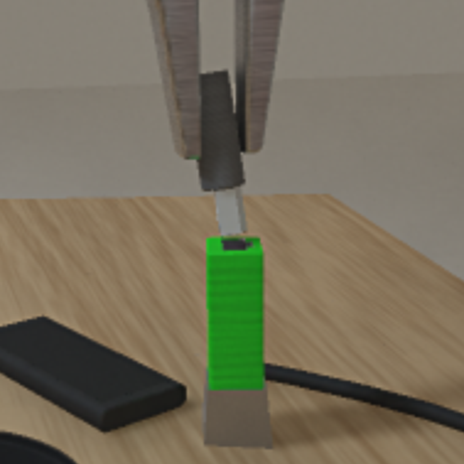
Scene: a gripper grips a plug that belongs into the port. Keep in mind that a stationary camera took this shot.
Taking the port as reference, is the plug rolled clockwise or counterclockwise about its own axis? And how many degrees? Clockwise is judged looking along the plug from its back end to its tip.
Can't tell exactly from this view: somewhere between 26° clockwise and 7° counterclockwise. I'd look again from closer, or from another side.

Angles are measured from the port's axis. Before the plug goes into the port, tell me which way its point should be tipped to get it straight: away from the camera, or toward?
Away

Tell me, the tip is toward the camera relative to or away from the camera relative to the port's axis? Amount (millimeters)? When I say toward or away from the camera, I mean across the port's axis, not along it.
Unclear from this view: somewhere between 1.0 mm away and 13.0 mm away. A closer look or another angle would help.

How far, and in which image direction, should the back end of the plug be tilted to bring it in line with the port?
8° to the right

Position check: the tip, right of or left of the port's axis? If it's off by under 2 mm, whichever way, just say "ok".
ok

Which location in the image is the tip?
(230, 233)

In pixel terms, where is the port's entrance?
(234, 244)

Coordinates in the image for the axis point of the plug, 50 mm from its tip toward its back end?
(207, 80)

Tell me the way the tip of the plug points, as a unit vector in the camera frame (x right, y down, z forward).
[0.15, 0.99, 0.06]

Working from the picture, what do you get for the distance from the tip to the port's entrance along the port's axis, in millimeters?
2.8 mm

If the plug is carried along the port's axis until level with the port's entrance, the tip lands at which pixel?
(230, 241)

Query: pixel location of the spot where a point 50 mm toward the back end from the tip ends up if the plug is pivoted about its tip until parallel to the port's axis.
(228, 80)
